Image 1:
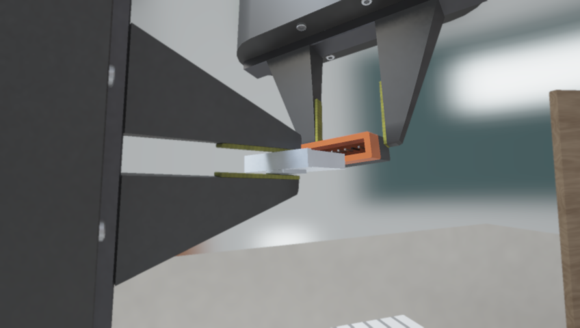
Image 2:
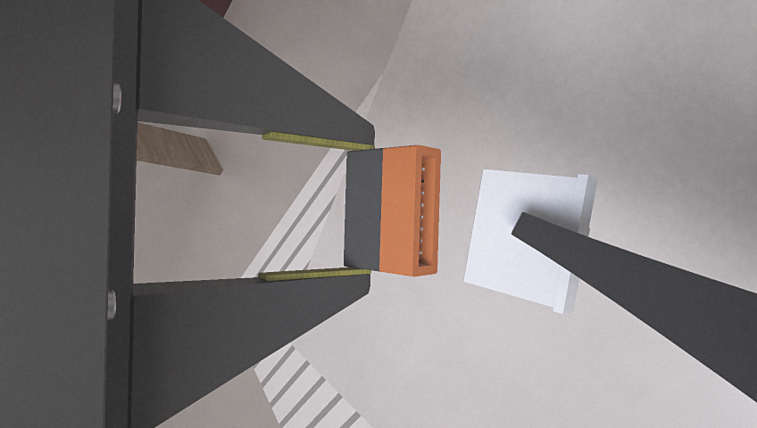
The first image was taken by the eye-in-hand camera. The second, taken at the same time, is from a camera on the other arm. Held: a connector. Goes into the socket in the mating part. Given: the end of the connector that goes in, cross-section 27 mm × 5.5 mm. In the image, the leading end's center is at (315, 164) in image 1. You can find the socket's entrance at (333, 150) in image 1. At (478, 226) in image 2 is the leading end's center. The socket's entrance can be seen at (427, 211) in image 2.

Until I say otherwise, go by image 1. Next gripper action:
Swing the connector's back end 7 degrees closer to the camera, pivoting on its leading end. Roll it 4 degrees counterclockwise, as seen from its back end. Shift the connector 6.3 mm up in the image and 1.5 mm closer to the camera. Then push it straight in.
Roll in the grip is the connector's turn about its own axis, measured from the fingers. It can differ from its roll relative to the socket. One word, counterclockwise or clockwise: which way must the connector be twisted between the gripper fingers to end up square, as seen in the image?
clockwise
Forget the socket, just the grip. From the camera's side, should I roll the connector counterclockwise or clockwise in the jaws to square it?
clockwise
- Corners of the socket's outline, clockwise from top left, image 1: (304, 149), (363, 138), (365, 152), (305, 162)
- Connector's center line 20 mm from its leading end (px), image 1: (281, 161)
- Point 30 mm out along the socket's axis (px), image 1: (295, 143)
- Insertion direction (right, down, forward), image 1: [0.54, 0.05, 0.84]
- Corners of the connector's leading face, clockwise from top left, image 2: (482, 169), (493, 172), (474, 280), (462, 281)
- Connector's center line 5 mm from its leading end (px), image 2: (496, 229)
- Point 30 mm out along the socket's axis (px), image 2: (546, 214)
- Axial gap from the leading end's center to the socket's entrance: 11.1 mm
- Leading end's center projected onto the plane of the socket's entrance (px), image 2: (439, 224)
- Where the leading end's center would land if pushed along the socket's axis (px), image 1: (327, 165)
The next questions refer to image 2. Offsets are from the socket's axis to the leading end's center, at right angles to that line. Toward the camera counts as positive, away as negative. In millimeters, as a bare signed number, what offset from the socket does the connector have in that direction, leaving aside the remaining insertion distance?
-5.7
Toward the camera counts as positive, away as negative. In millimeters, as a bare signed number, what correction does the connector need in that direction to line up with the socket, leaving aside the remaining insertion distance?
5.7
